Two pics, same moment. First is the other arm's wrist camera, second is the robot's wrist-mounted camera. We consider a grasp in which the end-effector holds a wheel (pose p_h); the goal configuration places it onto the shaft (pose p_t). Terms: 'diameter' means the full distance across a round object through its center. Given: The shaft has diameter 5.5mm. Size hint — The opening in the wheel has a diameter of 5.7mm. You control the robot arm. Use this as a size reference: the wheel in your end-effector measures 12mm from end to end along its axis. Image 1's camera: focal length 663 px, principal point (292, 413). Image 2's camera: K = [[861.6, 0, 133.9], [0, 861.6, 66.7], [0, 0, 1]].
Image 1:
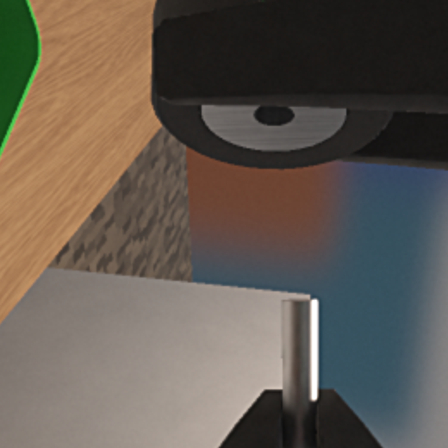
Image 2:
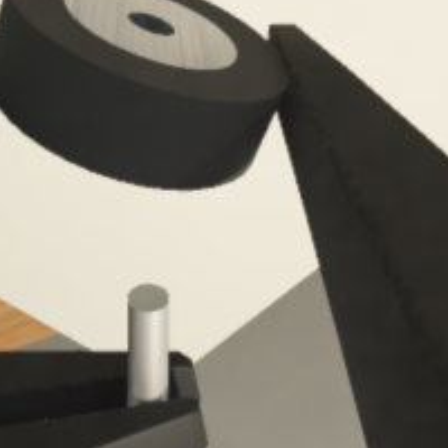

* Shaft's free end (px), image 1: (299, 300)
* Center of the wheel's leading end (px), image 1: (274, 115)
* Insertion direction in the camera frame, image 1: [0.00, 0.97, 0.22]
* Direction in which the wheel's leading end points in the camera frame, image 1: [0.00, 0.99, -0.10]
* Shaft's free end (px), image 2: (148, 297)
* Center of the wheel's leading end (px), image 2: (119, 109)
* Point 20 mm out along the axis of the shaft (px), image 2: (149, 165)
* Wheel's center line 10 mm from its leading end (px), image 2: (146, 36)
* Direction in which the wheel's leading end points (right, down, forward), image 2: [-0.32, 0.86, 0.39]
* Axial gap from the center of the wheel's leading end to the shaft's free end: 25.8 mm
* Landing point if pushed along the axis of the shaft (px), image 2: (121, 280)
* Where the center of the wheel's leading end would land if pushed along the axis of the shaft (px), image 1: (275, 301)

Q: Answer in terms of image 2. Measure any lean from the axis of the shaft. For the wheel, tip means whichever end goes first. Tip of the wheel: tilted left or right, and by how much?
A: Left by 19°

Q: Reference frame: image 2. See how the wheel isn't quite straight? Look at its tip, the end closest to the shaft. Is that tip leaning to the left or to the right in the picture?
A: Left

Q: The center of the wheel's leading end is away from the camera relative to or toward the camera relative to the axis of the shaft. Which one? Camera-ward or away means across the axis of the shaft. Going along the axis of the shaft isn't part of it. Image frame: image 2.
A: Away

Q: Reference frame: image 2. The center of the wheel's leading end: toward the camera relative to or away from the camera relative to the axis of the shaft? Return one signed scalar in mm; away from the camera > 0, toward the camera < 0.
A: +3.4

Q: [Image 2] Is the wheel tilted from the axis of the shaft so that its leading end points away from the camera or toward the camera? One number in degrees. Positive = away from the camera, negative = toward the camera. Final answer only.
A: -1
